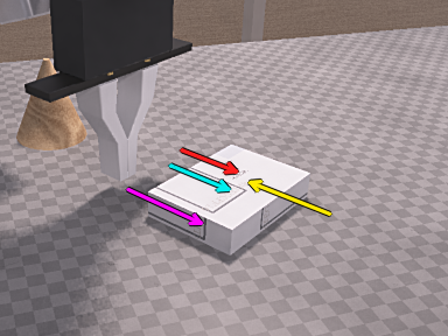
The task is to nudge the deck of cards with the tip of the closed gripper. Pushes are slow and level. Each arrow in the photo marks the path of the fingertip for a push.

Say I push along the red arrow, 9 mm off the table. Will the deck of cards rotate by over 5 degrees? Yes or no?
Yes

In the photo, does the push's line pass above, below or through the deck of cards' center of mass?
Above it

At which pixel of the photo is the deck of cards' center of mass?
[230, 194]
